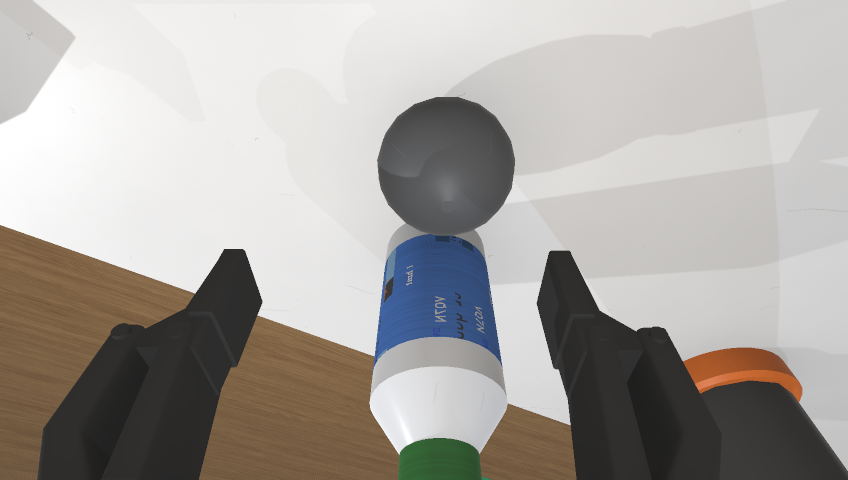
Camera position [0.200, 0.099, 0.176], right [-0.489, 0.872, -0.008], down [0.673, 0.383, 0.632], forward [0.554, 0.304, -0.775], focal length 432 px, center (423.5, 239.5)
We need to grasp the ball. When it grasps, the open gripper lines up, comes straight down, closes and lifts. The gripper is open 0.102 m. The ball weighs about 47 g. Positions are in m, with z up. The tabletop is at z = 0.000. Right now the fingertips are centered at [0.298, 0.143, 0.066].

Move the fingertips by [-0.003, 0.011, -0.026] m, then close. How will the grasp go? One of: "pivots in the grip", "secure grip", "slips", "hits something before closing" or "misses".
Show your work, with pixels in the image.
Open fingertips: [304, 236] and [556, 237]
Their height above the table: 0.039 m
Way in: clear.
The fingers overlap it by 0.010 m from their tips.
They meet a corner or a slope.
That's too steep for friction to hold.
Answer: slips

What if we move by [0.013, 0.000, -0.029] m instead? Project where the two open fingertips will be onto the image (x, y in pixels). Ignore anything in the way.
[267, 248] and [508, 249]

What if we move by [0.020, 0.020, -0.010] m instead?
[298, 307] and [545, 309]
